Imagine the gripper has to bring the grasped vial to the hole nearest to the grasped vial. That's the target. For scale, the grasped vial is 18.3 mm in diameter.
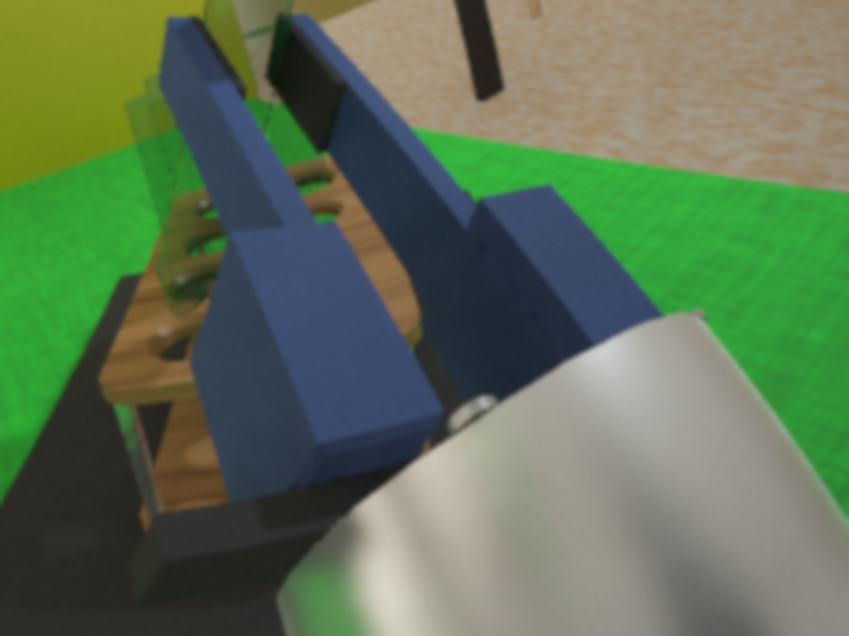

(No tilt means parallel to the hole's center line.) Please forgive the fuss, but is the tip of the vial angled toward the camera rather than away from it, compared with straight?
No
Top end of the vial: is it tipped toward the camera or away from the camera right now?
toward
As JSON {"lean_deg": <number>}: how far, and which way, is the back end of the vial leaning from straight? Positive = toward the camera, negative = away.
{"lean_deg": 24}
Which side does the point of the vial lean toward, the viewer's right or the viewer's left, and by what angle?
The viewer's left, 20°
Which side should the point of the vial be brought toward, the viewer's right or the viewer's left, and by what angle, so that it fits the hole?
The viewer's right, 20°
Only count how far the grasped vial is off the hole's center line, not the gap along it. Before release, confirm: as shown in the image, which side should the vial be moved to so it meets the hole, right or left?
Right
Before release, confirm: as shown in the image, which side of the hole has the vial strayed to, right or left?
Left
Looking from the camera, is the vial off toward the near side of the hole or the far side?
Far side
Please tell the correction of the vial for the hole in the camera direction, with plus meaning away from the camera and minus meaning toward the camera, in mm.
-7.5 mm
